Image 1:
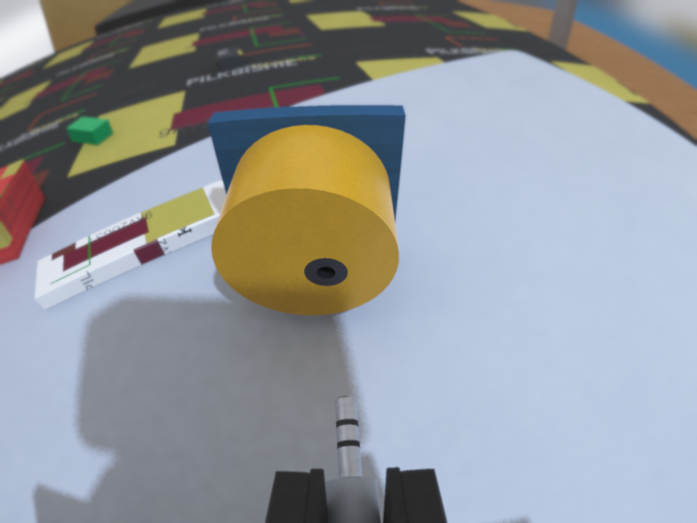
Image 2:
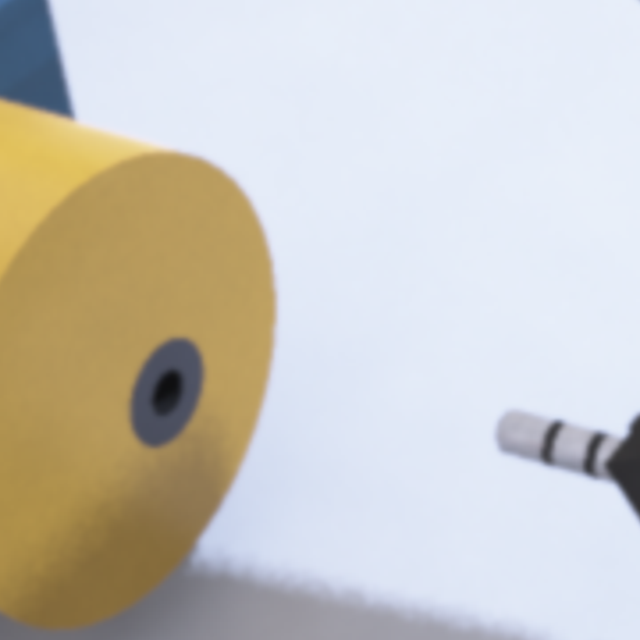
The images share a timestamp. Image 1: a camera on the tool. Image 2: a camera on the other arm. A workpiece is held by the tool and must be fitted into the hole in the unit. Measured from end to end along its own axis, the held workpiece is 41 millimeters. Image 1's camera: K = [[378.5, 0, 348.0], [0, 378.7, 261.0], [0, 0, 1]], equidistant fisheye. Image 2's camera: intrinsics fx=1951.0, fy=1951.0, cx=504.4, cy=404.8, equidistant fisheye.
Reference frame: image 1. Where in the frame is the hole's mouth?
(326, 272)
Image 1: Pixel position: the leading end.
(345, 398)
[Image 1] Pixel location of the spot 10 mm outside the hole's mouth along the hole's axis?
(324, 310)
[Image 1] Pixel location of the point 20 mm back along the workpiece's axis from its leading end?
(353, 519)
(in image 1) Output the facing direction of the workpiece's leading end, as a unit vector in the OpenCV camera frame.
[-0.06, -0.73, 0.68]
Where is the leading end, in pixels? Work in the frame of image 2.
(502, 429)
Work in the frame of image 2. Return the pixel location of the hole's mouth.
(167, 392)
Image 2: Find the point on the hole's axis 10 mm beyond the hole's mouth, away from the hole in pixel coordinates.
(262, 428)
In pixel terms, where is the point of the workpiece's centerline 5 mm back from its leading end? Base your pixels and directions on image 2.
(561, 445)
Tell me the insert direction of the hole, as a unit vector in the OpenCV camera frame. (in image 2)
[-0.85, -0.29, 0.44]
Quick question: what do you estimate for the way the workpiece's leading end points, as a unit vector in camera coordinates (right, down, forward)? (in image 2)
[-0.88, -0.23, 0.42]
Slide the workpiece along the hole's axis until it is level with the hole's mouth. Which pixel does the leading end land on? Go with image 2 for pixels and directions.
(189, 320)
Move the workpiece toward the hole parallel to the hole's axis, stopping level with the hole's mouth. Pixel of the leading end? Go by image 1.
(345, 258)
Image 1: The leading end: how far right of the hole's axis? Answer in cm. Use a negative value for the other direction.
+0.40
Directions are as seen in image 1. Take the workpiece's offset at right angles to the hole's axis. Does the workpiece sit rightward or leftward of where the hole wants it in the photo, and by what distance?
Rightward, 4.0 mm
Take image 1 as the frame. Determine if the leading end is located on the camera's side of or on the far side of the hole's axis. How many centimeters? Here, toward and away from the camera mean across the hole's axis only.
Camera's side, 0.48 cm
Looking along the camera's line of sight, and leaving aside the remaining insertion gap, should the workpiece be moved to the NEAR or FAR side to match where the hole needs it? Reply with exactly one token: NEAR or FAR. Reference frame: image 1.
FAR
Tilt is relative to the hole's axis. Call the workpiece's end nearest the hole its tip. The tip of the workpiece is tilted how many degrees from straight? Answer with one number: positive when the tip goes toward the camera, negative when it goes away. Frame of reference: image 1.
-1.9°
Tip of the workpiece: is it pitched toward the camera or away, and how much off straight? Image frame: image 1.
Away, 1.9°
